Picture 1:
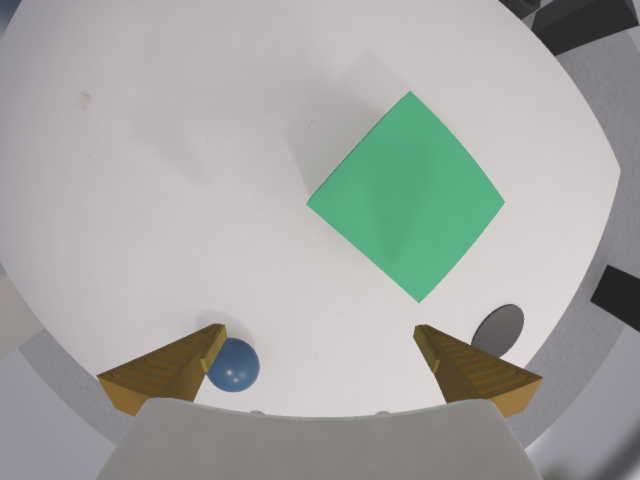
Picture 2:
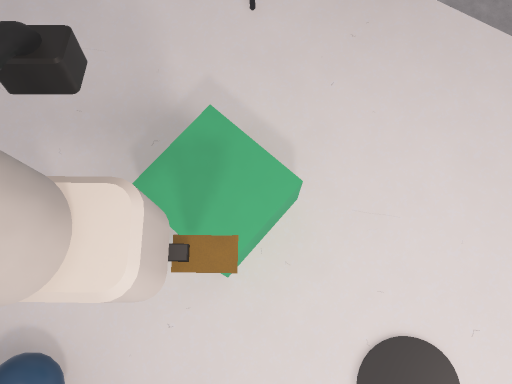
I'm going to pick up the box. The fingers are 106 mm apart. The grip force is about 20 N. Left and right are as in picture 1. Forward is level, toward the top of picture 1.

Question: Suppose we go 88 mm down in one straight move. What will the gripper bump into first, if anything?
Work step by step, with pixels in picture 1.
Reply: Path of the gripper's tip: (320, 335) to (320, 275)
Height above the table: 108 mm to 20 mm
After 45 mm, a finger hits the box at (407, 293).
Answer: The box
